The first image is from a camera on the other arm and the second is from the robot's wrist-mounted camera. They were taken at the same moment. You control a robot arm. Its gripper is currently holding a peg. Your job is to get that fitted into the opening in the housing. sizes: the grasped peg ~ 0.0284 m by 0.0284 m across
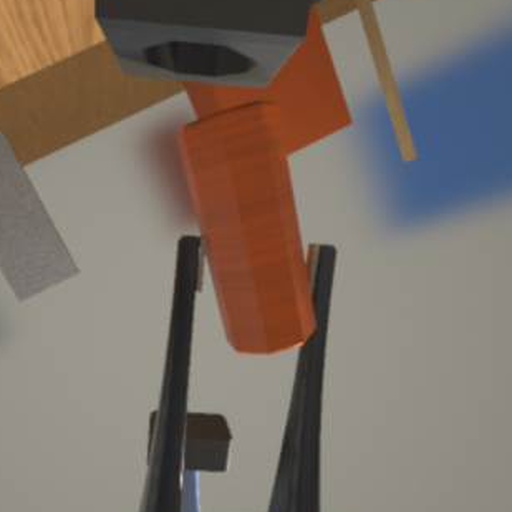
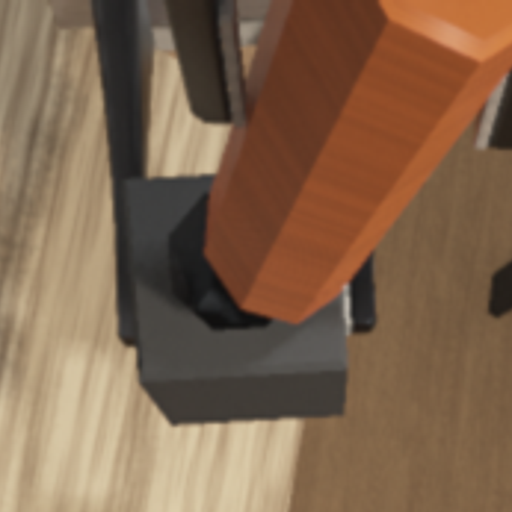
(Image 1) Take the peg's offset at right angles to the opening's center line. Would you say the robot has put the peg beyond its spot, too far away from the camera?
Yes

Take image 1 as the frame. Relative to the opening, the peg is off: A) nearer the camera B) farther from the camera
B

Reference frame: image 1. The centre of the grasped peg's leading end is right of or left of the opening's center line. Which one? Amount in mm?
Right, 9.3 mm

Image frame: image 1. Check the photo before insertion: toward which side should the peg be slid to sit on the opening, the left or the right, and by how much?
The left, 9.3 mm

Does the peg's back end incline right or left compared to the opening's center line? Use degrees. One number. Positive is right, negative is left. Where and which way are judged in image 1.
20

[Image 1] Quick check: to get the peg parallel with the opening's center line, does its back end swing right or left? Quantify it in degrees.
Left, 20°
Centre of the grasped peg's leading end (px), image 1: (224, 116)
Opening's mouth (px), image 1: (197, 61)
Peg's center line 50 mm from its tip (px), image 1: (258, 278)
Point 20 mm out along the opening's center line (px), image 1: (189, 140)
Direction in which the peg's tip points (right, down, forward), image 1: [-0.26, -0.92, -0.30]
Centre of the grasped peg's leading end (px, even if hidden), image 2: (274, 249)
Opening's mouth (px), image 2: (235, 261)
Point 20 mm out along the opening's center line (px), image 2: (221, 206)
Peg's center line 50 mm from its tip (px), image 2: (374, 56)
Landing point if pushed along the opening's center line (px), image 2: (278, 279)
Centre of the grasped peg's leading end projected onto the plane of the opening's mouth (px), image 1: (229, 68)
